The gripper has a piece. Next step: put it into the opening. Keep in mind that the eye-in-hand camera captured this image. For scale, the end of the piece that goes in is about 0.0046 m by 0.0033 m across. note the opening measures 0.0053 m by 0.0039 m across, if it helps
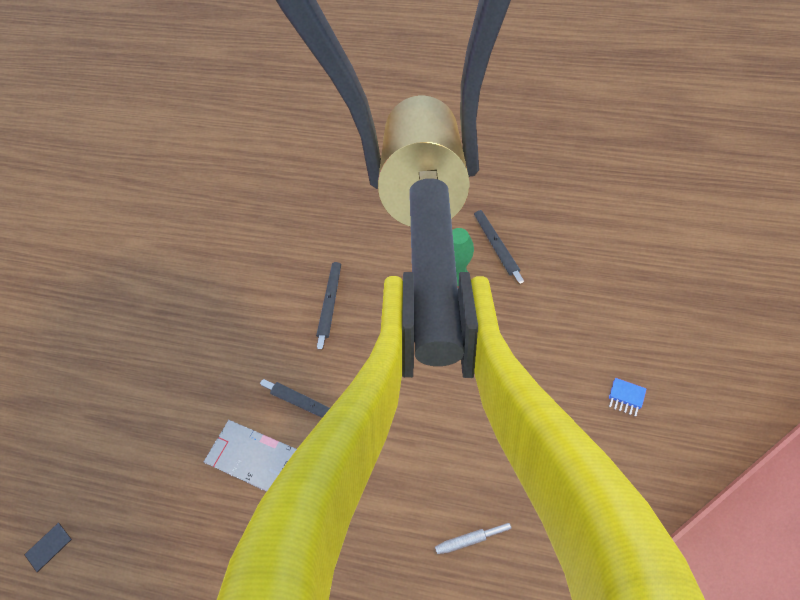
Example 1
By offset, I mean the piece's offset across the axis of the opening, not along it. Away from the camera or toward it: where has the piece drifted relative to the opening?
Toward it
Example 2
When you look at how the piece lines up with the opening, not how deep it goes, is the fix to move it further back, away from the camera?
Yes
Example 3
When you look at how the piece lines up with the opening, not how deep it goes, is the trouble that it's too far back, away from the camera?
No
